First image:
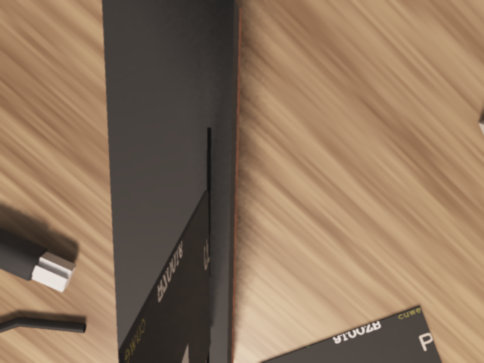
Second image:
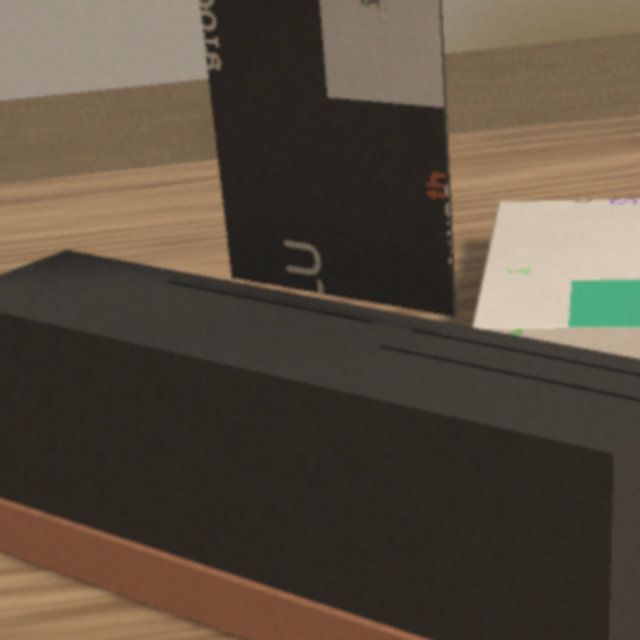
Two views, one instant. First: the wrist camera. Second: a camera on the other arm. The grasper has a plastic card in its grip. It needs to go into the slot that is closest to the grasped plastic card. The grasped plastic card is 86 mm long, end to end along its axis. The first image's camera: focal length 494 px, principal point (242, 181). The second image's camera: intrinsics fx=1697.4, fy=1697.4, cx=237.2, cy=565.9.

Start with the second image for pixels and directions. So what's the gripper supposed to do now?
Swing the plastic card's rear end 2° away from the viewer, pivoting on its tip. Shift the plastic card 15 mm to the left and 12 mm away from the viewer. Then slide it straight in.
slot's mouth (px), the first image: (208, 211)
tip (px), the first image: (208, 269)
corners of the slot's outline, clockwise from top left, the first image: (207, 130), (211, 130), (209, 284), (206, 284)
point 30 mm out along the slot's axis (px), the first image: (198, 246)
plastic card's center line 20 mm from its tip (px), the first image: (198, 299)
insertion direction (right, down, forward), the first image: [0.03, -0.26, 0.97]
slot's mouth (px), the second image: (265, 301)
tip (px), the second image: (338, 296)
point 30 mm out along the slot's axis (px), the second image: (254, 153)
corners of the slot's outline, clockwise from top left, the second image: (169, 283), (173, 281), (370, 320), (366, 322)
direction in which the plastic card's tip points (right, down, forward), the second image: [0.11, 0.87, 0.48]
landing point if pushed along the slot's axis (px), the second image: (339, 315)
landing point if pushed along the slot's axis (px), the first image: (209, 264)

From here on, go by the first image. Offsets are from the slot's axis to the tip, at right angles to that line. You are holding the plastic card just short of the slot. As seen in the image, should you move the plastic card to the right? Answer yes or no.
No
